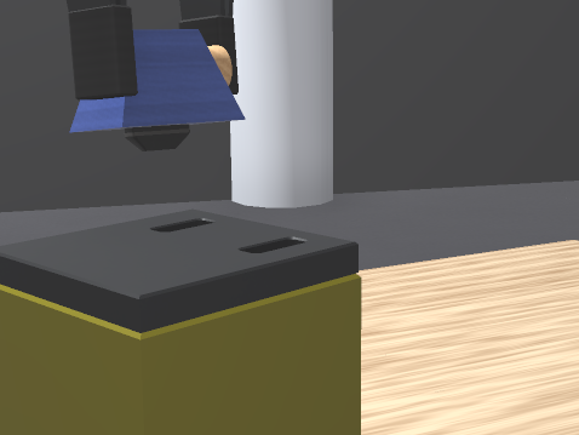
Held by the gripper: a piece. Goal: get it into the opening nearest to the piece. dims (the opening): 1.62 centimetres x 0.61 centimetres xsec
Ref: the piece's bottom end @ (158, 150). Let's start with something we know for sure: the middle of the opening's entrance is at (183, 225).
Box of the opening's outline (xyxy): [151, 218, 215, 231]
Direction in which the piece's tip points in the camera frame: [0.07, 0.99, 0.09]
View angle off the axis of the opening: 78°
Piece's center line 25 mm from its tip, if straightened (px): (155, 41)
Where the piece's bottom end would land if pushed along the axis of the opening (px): (161, 224)
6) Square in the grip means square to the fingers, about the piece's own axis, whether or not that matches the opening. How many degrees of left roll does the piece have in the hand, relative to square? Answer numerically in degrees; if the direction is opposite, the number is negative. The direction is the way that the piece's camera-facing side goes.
+23
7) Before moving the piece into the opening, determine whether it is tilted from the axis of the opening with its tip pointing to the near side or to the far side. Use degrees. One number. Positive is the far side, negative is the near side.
-8
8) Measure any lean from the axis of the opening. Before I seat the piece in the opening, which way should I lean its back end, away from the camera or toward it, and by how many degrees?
Toward the camera, by 8 degrees.
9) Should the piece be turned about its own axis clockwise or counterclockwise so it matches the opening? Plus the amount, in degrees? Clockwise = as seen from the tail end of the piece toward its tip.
Counterclockwise, 7°
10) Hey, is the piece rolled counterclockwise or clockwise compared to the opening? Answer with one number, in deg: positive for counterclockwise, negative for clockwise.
-7
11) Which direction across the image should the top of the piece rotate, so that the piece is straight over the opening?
Right
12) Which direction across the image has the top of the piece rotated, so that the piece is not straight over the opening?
Left
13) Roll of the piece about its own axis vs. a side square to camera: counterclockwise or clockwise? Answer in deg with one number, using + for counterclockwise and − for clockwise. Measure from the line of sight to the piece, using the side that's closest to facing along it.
+31
